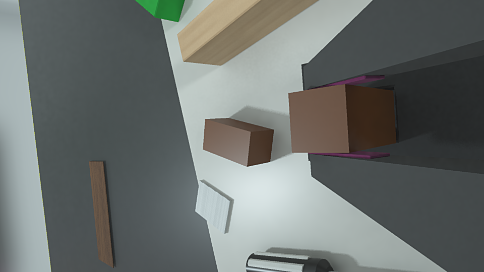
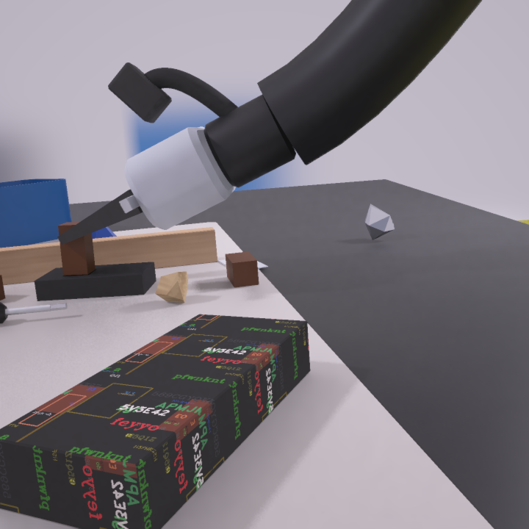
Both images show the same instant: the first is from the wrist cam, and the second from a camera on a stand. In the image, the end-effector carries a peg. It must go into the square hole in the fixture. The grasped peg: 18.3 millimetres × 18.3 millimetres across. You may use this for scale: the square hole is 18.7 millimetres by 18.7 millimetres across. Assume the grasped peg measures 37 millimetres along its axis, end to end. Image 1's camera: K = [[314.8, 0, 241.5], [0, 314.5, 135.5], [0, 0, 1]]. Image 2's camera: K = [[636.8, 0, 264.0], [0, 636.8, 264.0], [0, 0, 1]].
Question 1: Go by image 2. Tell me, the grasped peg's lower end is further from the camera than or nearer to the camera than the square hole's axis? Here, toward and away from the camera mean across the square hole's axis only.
nearer

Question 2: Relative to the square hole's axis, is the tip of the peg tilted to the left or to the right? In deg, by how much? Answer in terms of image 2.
left, 2°

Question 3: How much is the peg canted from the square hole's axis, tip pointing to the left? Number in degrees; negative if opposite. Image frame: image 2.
2

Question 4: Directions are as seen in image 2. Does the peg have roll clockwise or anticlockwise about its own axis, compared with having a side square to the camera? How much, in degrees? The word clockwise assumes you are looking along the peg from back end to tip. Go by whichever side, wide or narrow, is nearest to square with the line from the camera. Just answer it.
clockwise, 20°
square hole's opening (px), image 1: (368, 115)
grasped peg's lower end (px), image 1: (368, 118)
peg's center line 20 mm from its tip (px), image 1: (343, 119)
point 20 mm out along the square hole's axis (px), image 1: (342, 117)
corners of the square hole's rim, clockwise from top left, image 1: (343, 93), (393, 86), (396, 140), (346, 141)
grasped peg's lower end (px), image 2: (79, 272)
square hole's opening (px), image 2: (79, 272)
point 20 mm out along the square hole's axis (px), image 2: (76, 246)
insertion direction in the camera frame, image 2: [0.07, 0.97, 0.21]
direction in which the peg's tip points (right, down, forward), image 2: [0.04, 0.98, 0.19]
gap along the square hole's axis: 1 mm
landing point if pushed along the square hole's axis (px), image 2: (79, 272)
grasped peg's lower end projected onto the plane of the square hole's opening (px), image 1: (369, 118)

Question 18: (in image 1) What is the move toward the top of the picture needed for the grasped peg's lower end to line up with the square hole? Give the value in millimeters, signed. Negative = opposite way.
1

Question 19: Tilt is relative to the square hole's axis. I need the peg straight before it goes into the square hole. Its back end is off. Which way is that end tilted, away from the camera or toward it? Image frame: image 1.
Toward the camera.

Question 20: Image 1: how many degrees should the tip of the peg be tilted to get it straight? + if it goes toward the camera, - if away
+2°
